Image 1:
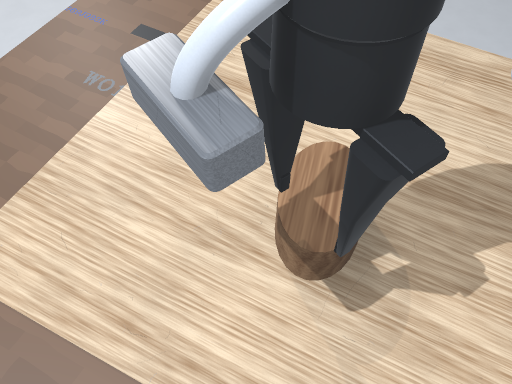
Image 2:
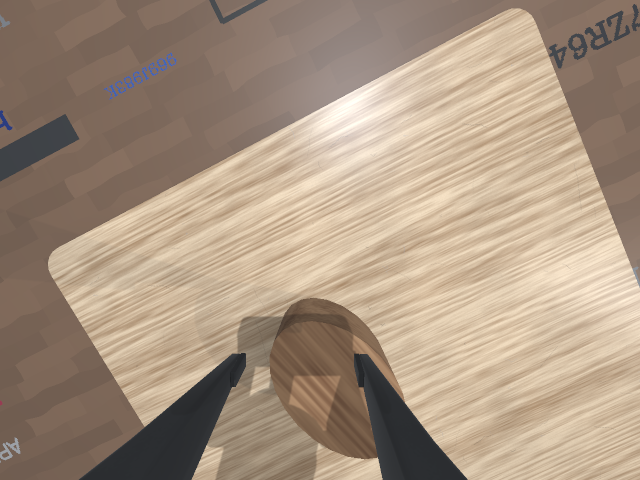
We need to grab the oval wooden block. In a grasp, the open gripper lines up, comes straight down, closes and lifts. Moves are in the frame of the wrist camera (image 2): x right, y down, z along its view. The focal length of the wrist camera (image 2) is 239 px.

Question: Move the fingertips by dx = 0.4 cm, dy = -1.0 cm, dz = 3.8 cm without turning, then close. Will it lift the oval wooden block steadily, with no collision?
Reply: No

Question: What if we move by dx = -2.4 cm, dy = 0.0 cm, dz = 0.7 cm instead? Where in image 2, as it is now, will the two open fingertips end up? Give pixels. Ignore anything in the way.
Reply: (203, 352) and (305, 353)
